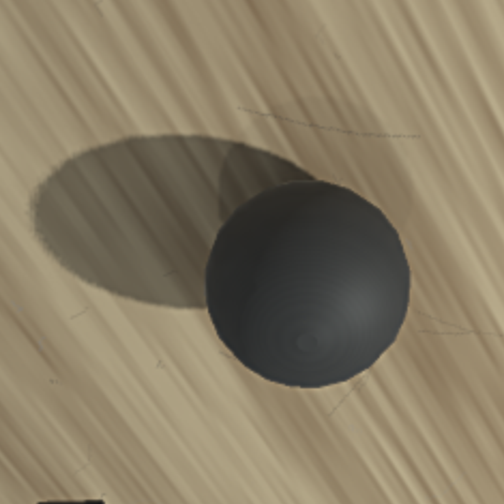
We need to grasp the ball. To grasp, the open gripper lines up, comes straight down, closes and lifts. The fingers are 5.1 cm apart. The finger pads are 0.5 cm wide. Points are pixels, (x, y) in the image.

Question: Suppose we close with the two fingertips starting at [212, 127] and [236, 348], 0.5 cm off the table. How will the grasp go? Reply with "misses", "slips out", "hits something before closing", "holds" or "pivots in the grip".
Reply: slips out
